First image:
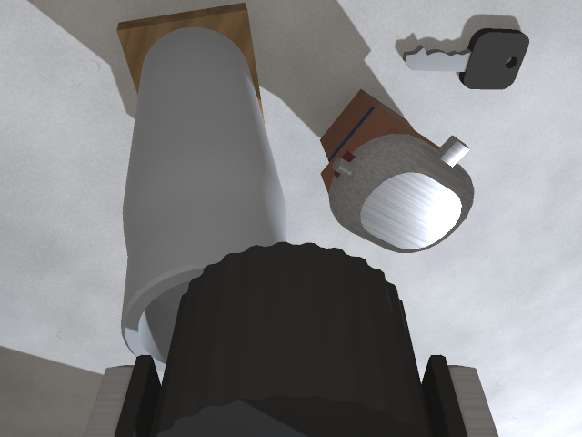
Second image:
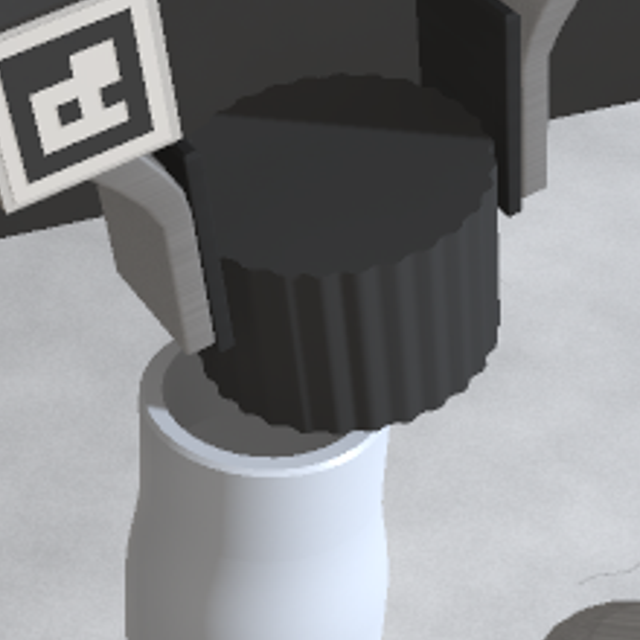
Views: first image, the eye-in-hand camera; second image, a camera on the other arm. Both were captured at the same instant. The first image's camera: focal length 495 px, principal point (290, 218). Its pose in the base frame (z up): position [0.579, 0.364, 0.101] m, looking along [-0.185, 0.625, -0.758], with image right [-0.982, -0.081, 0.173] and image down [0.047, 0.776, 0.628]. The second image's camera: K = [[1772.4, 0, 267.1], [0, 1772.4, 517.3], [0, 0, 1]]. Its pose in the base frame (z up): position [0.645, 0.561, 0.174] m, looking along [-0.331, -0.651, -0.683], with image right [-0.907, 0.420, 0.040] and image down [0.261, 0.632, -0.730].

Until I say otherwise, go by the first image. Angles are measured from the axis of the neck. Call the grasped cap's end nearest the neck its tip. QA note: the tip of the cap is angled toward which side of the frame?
Right
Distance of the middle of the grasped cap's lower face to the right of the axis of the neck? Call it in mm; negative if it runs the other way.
11.6
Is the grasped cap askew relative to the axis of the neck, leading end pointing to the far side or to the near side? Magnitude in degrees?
0.6° to the far side
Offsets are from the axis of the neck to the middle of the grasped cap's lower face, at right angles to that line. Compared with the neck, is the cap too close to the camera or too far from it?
Too close
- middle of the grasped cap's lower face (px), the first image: (291, 324)
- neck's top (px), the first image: (214, 328)
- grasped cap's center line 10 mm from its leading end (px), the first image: (291, 384)
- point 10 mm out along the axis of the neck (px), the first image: (218, 385)
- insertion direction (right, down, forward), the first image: [-0.17, -0.63, 0.76]
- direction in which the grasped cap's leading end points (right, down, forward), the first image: [0.00, -0.64, 0.77]
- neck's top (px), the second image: (265, 389)
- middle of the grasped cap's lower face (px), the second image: (347, 327)
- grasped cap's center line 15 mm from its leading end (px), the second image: (336, 220)
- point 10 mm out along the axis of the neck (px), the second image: (269, 315)
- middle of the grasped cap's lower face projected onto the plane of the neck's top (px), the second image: (345, 349)
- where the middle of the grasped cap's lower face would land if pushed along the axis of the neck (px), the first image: (287, 309)
